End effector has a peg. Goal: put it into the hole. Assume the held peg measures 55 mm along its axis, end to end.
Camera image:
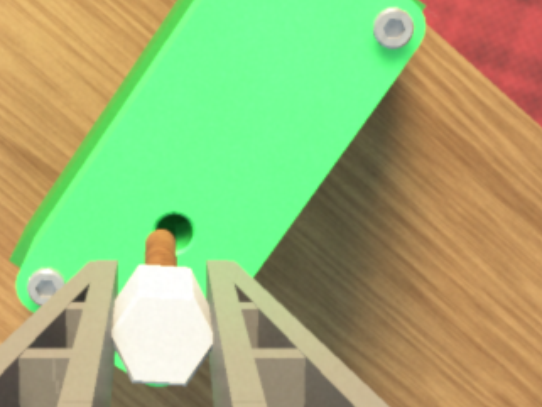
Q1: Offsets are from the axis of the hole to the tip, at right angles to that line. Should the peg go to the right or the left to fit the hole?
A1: It should go to the right.

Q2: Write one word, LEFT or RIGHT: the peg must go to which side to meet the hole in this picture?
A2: RIGHT

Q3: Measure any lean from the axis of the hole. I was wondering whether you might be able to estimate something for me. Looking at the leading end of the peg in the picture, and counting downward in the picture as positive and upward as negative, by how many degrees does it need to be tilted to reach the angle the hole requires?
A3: -2°

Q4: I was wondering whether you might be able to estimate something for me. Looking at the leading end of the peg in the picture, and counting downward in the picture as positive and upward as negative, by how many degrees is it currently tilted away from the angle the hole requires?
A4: +2°

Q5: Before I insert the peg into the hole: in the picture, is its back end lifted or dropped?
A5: Lifted

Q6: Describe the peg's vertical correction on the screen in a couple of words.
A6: Move it down

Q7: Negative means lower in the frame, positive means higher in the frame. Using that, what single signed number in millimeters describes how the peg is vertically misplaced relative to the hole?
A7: +1 mm

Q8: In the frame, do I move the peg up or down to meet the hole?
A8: down
